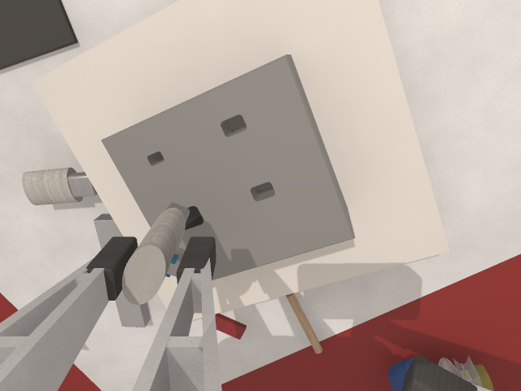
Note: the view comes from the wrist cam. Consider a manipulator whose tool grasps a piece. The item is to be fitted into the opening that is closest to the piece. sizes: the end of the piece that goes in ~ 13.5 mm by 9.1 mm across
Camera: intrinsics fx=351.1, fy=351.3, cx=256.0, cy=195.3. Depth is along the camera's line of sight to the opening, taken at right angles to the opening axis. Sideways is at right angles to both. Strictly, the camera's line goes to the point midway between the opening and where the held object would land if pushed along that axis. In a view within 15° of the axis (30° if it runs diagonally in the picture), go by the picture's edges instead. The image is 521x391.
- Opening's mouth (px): (187, 218)
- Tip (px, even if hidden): (175, 218)
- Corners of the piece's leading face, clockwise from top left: (170, 201), (190, 209), (180, 235), (161, 227)
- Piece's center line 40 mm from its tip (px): (147, 268)
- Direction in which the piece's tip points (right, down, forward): [0.00, -0.33, 0.94]
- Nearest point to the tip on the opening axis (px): (178, 230)
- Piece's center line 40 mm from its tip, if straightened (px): (130, 272)
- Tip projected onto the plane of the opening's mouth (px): (185, 207)
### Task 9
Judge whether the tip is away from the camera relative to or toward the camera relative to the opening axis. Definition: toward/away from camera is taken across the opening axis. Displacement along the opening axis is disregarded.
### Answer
Toward
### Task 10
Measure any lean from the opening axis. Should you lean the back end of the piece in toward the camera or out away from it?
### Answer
away
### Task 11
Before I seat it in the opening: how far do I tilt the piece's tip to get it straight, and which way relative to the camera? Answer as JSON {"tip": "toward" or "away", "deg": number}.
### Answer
{"tip": "toward", "deg": 7}
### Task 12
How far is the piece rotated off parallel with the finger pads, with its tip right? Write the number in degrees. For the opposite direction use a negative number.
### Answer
0
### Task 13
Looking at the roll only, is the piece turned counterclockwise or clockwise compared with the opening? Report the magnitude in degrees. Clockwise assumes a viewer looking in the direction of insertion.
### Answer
Counterclockwise, 43°
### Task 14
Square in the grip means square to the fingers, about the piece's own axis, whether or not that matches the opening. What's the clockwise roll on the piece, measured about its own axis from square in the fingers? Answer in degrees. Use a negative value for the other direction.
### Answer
+23
